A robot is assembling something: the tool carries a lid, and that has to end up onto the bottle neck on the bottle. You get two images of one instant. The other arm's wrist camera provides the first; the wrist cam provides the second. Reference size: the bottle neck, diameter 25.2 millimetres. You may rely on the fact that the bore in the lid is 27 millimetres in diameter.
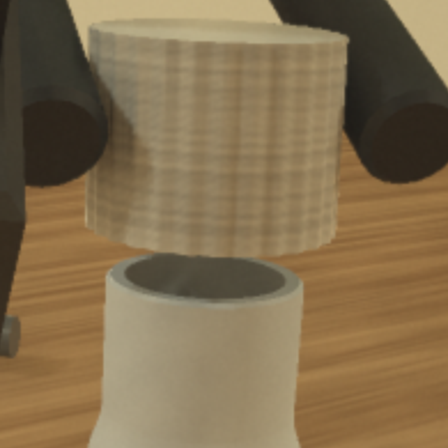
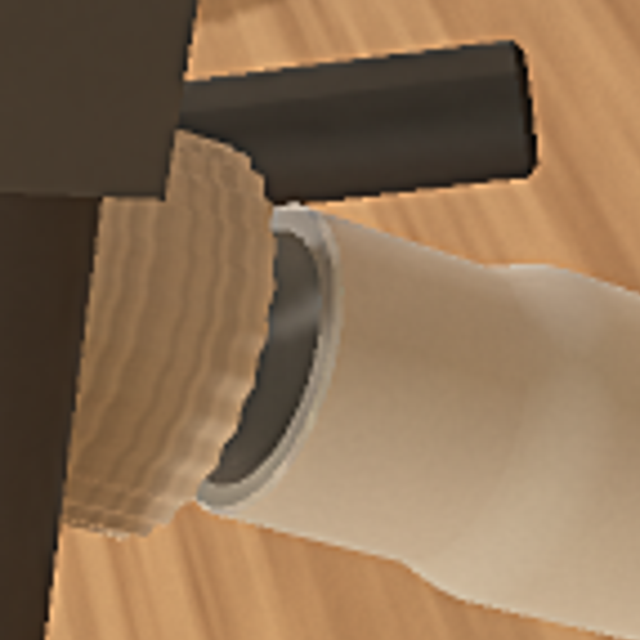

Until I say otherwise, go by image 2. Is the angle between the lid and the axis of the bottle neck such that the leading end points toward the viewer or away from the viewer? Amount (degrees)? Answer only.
0°

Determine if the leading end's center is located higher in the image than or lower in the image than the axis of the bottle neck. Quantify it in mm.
Lower, 0.6 mm
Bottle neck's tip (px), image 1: (205, 275)
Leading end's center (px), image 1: (210, 225)
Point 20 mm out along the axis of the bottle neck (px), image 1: (212, 119)
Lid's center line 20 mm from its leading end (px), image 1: (216, 65)
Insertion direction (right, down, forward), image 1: [-0.01, 0.95, 0.32]
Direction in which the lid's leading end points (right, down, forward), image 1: [-0.01, 0.95, 0.32]
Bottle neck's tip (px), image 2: (249, 356)
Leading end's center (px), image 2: (167, 340)
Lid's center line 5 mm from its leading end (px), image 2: (111, 324)
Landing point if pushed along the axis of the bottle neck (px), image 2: (243, 362)
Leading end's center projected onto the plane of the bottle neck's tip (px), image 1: (207, 277)
